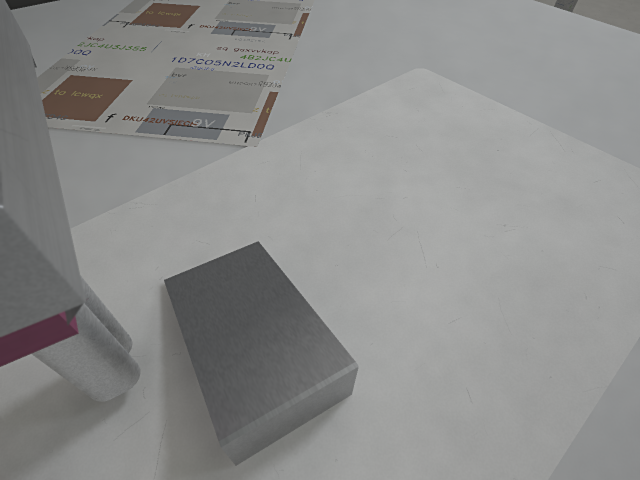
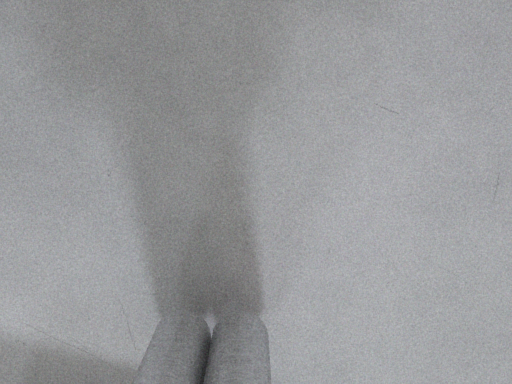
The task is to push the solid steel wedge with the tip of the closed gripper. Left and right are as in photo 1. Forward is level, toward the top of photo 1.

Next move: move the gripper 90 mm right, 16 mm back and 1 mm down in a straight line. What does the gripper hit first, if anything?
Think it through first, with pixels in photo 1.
Path of the gripper's tip: [112, 366] to [329, 407]
Height above the table: 9 mm to 7 mm
After 27 mm, a finger hits the solid steel wedge at [202, 380].
Answer: The solid steel wedge
